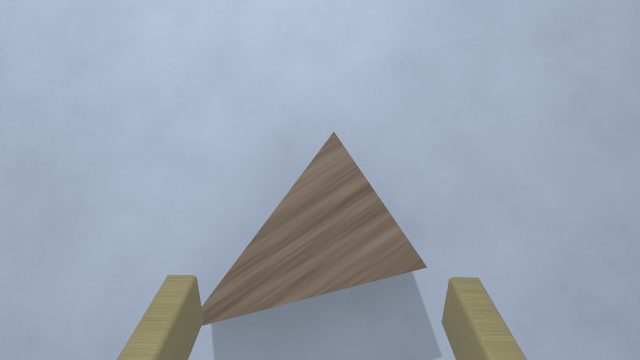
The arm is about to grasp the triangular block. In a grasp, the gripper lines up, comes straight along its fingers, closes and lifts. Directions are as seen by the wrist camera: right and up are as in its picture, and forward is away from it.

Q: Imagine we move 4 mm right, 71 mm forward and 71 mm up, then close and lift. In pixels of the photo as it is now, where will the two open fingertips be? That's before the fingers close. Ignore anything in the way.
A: (255, 107) and (404, 108)

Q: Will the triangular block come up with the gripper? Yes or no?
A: No

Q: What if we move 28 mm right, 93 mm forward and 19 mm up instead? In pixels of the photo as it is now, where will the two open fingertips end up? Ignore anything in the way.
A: (306, 209) and (439, 209)

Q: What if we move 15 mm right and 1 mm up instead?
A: (249, 291) and (491, 293)

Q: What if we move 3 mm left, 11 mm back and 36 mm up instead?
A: (178, 175) and (445, 177)

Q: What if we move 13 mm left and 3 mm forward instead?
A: (164, 292) and (399, 294)
